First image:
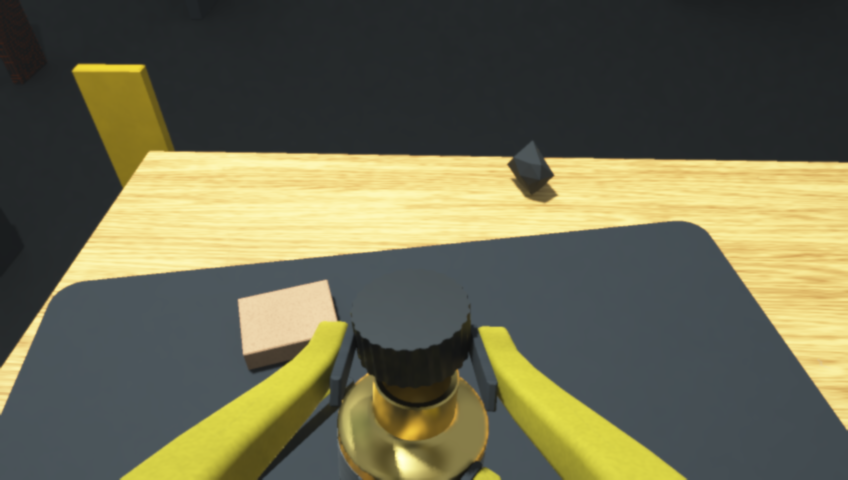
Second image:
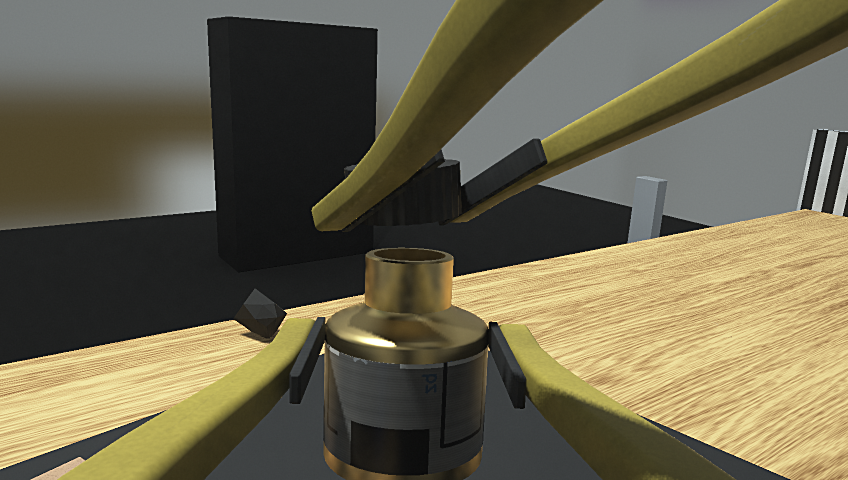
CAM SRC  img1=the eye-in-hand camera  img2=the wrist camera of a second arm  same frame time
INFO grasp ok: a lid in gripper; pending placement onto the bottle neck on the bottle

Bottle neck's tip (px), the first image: x=416, y=374
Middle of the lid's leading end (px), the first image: x=414, y=343
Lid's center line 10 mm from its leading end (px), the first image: x=410, y=312
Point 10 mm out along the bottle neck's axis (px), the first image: x=418, y=345
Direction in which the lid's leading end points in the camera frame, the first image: [0.06, 0.80, 0.59]
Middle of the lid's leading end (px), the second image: x=405, y=214
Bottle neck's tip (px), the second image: x=409, y=254
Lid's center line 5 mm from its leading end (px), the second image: x=403, y=194
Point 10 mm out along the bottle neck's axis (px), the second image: x=411, y=213
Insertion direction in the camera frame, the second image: [-0.04, 0.99, 0.14]
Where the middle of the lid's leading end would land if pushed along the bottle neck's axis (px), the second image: x=403, y=254
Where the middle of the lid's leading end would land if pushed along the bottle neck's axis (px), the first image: x=412, y=370
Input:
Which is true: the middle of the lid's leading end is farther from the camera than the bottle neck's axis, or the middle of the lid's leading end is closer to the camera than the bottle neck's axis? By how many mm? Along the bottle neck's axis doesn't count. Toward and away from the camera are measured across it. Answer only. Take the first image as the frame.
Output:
1.0 mm farther
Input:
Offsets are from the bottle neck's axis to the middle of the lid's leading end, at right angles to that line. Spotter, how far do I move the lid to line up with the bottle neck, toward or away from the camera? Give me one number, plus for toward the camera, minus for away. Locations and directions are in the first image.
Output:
+1.0 mm
